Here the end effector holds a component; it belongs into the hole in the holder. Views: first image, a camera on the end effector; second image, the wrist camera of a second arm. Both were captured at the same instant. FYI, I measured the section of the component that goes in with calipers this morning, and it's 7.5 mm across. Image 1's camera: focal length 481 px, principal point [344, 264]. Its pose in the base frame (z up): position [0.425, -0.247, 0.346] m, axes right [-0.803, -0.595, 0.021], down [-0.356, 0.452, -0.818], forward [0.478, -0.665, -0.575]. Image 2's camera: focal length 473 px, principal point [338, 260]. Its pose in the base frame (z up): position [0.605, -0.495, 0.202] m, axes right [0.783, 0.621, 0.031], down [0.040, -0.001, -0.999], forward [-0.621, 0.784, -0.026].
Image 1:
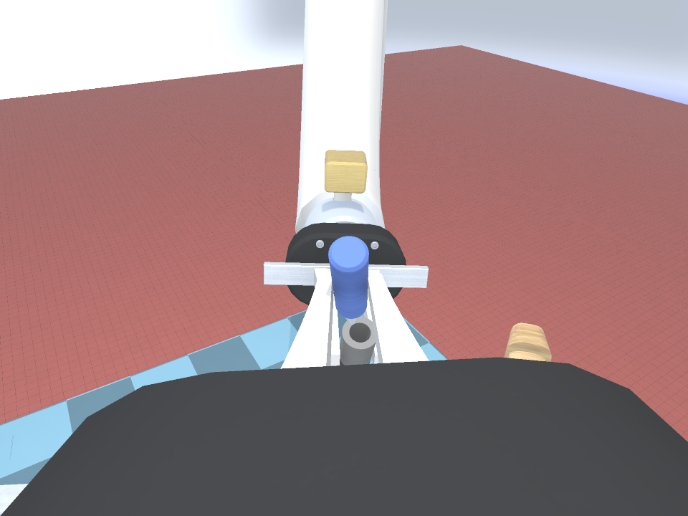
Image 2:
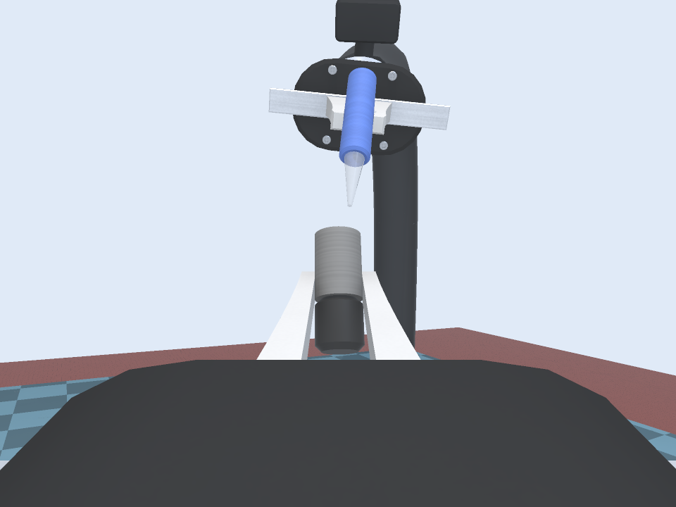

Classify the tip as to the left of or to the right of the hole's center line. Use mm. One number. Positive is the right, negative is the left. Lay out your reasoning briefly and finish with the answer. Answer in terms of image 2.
Tip at [349, 205], hole at [337, 235]
Gap along the axis ≈ 11.4 mm
Pushed straight in, it lands at [350, 236]
Its miss has a component of 13.0 px to the right
Scale that way ≈ 3.01 px/mm
Offset = 13.0 / 3.01 = 4.3 mm
Final answer: 4.3
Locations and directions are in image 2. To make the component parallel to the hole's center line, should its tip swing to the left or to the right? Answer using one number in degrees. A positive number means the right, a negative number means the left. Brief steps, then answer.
Tip at [349, 205]
50 mm back along its center line: [360, 101]
If it were straight, that would be at [346, 85]
The difference has a component of 14.0 px to the right
At about 2.6 px/mm, that's 14.0 / 2.6 = 5.4 mm
Its rear end leans asin(5.4 / 50) = 6° that way, so its tip points to the left
Final answer: 6
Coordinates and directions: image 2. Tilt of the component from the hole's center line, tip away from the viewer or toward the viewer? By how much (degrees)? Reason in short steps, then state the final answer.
Tip at [349, 205]
50 mm back along its center line: [360, 101]
If it were straight, that would be at [346, 85]
The difference has a component of 14.1 px away from the viewer
At about 1.72 px/mm, that's 14.1 / 1.72 = 8.2 mm
Its rear end leans asin(8.2 / 50) = 9° that way, so its tip points toward the viewer
Final answer: toward, 9 deg
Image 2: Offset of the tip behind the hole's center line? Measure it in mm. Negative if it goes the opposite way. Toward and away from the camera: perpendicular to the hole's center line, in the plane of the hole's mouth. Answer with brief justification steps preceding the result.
Image 2: tip at [349, 205], hole at [337, 235]
Image 1: tip at [352, 322], hole at [360, 332]
Let g be the gap along the axis, d the offset away from image 2's camera, and s the offset to the right in image 2
s ≈ 4.3 mm
In image 2 it looks 10.1 mm out along the axis: 0.93 g - 0.38 d + 0.01 s = 10.1
In image 1 it looks 3.1 mm out along the axis: 0.45 g - 0.87 d - 0.19 s = 3.1
Solving: g = 11.4 mm, d = 1.4 mm
Final answer: 1.4
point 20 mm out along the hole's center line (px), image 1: [365, 309]
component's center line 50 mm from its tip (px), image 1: [349, 271]
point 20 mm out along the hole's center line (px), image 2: [336, 181]
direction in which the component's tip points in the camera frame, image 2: [-0.09, 0.87, -0.48]
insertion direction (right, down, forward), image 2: [0.02, 0.94, -0.33]
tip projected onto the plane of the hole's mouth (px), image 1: [349, 335]
